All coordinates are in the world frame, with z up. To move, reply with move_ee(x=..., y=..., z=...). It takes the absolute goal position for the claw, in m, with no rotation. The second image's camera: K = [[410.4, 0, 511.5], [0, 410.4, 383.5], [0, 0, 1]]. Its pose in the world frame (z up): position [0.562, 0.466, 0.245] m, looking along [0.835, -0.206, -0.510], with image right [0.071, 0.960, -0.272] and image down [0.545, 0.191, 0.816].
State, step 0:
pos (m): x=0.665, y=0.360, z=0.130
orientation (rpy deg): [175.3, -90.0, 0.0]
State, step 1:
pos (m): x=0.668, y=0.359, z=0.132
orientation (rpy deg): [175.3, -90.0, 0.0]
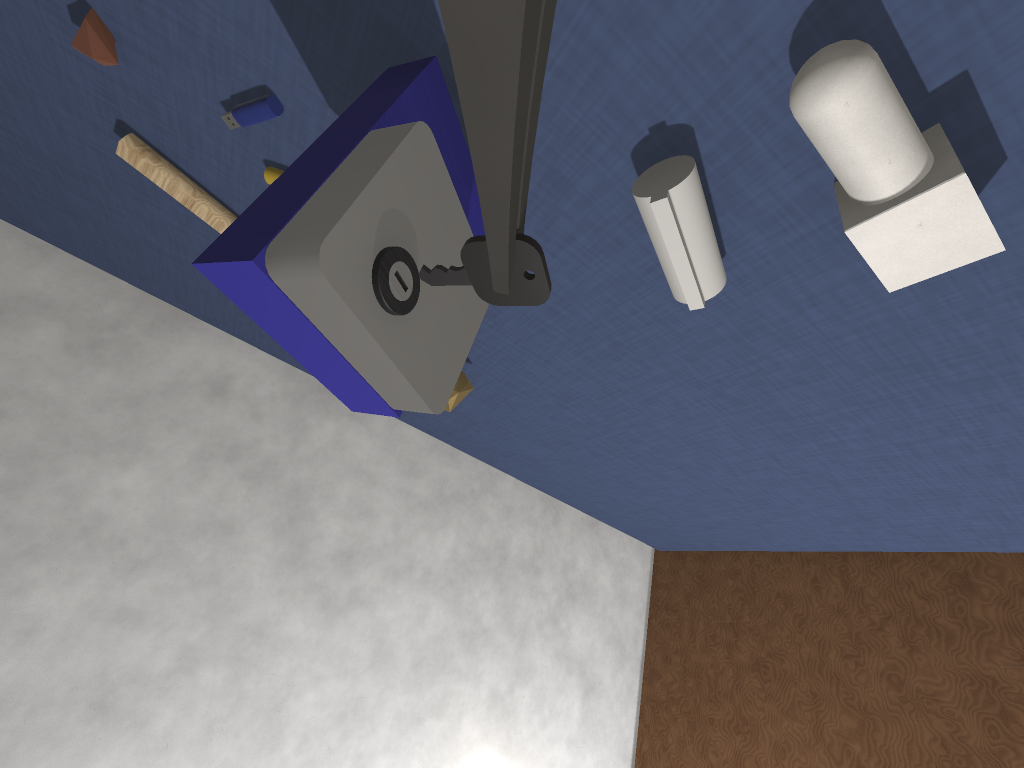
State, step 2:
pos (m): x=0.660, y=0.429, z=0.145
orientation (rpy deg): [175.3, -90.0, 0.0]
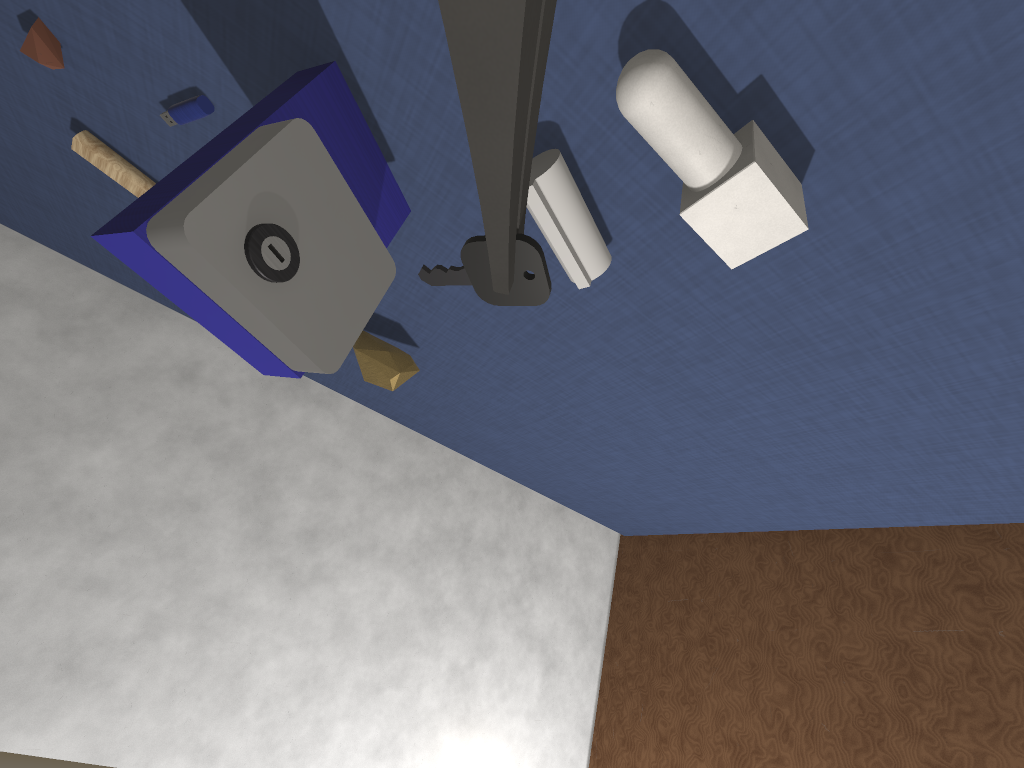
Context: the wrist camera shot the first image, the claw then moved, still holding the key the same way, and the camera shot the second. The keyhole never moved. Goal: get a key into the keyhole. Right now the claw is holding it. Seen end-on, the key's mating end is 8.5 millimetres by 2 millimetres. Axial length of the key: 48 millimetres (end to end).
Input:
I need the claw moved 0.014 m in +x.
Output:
move_ee(x=0.674, y=0.429, z=0.145)
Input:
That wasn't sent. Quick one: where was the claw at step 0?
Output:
x=0.665, y=0.360, z=0.130
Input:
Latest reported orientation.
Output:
[175.3, -90.0, 0.0]
